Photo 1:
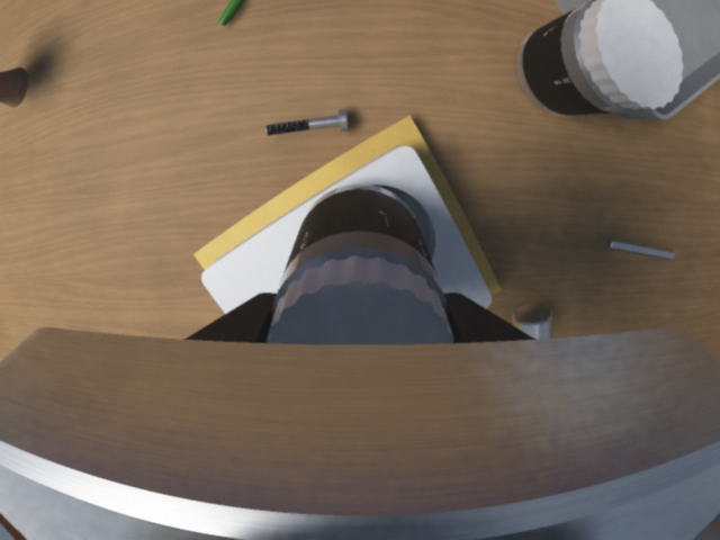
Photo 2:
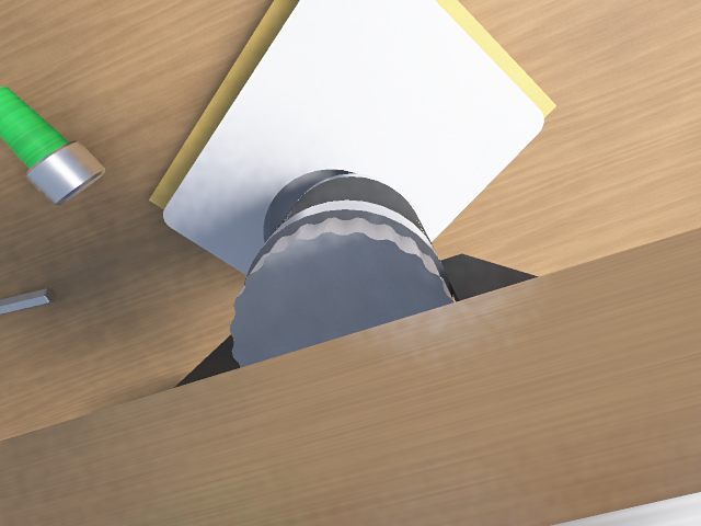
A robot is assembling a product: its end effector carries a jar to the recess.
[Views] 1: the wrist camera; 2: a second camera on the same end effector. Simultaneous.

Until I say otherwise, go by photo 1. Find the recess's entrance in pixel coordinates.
(376, 244)

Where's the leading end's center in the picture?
(359, 240)

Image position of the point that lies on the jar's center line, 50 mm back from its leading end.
(359, 307)

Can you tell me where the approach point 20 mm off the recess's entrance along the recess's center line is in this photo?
(378, 258)

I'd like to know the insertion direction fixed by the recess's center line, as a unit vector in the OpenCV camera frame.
[0.00, -0.33, 0.94]

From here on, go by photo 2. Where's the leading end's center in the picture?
(353, 241)

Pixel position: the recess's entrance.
(332, 236)

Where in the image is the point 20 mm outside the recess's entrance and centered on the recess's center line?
(331, 261)

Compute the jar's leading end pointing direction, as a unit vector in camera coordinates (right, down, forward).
[0.03, -0.33, 0.94]

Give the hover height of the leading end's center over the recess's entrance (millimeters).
3.9 mm

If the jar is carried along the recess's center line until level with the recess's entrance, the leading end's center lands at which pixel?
(352, 237)

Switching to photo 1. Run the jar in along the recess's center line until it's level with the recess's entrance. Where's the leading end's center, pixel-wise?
(359, 238)

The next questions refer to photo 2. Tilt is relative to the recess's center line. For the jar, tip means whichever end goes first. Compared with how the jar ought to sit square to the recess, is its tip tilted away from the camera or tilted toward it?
Away from the camera

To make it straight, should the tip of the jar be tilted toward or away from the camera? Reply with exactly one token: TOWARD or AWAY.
TOWARD

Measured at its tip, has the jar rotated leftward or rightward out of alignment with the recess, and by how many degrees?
Rightward, 3.2°

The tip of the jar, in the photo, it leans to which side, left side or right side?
right

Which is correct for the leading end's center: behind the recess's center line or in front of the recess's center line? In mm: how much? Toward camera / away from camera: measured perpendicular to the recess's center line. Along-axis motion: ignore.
behind, 0.4 mm
